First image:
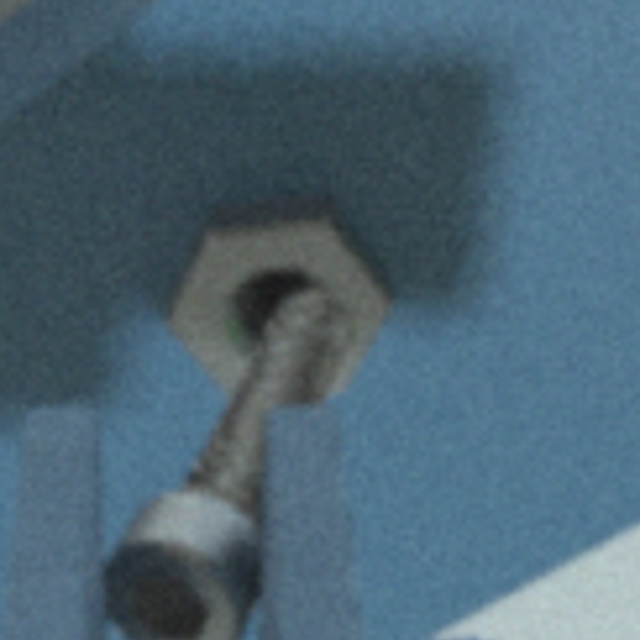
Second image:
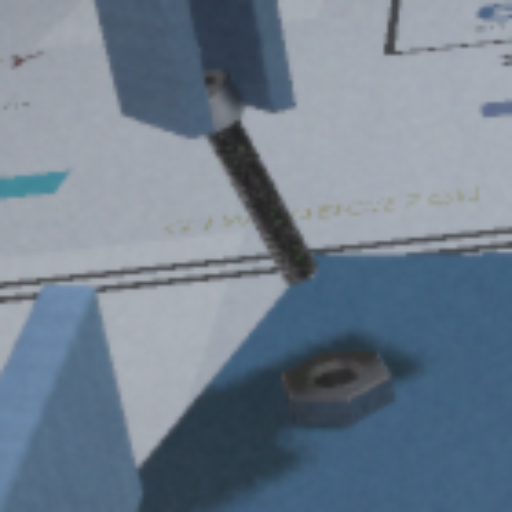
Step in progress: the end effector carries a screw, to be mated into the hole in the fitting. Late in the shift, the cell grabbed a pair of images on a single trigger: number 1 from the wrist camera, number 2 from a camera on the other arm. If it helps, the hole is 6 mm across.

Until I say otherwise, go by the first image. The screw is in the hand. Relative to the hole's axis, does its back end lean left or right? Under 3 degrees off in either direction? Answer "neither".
Left

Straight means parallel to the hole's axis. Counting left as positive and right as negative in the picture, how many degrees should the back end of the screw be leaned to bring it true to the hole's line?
-17.4°

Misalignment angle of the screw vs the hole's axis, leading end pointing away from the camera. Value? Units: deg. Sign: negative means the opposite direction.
3.0

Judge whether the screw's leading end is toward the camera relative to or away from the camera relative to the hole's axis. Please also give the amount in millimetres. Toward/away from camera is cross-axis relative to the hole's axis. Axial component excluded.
Toward, 6 mm

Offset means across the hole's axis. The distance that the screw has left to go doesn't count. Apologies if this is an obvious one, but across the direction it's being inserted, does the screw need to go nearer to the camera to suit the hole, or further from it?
further
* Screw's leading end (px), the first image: [316, 324]
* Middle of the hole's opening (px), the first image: [280, 317]
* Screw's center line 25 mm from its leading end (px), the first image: [195, 560]
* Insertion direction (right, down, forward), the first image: [0.00, -0.63, 0.77]
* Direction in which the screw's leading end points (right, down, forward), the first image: [0.31, -0.60, 0.74]
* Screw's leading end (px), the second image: [301, 274]
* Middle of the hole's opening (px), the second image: [335, 373]
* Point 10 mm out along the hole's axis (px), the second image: [322, 305]
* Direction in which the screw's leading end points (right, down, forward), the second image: [0.33, 0.71, 0.62]
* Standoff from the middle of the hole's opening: 12 mm
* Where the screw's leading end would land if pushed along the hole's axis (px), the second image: [316, 355]
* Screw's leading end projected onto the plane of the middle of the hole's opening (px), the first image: [306, 229]

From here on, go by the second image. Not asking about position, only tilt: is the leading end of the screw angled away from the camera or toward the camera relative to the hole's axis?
Away

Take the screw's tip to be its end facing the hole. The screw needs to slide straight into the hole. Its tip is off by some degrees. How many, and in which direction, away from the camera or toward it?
8.2 degrees, away from the camera.
